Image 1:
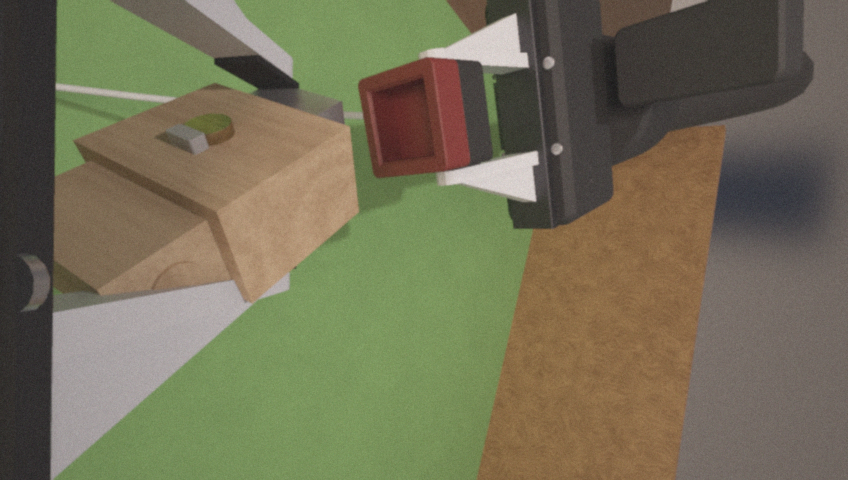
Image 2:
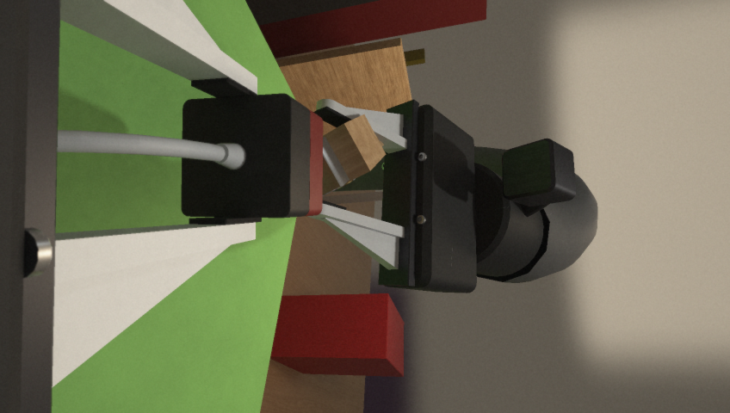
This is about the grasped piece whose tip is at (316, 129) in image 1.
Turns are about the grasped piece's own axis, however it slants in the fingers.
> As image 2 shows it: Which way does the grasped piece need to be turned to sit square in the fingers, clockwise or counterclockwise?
clockwise

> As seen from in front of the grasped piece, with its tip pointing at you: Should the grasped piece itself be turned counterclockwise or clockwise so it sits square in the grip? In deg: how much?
24 degrees clockwise

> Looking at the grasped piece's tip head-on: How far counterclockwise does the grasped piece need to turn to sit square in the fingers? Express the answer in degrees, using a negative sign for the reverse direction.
-24
